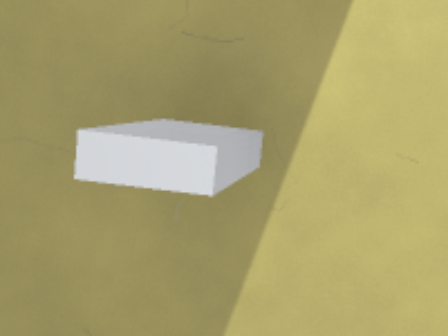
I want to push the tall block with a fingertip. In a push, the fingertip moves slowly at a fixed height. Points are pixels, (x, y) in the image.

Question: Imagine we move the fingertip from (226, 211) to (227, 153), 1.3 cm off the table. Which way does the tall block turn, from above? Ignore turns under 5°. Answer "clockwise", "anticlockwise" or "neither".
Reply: anticlockwise
